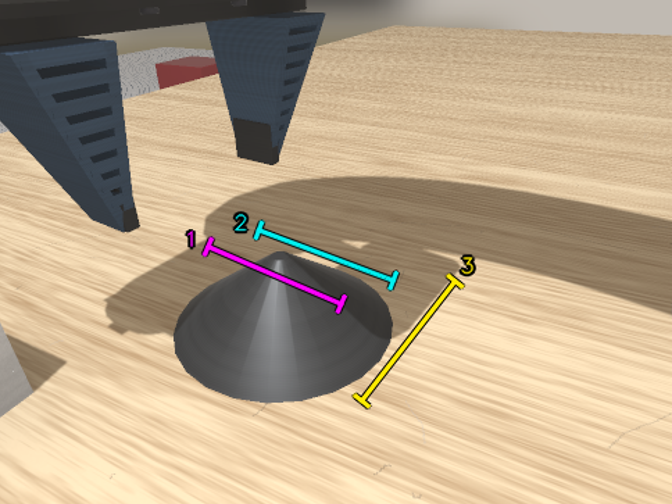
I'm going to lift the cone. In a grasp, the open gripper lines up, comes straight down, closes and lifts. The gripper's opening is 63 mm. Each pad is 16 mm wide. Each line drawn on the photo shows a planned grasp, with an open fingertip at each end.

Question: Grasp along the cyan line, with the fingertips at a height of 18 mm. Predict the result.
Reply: It slips out as the fingers close.
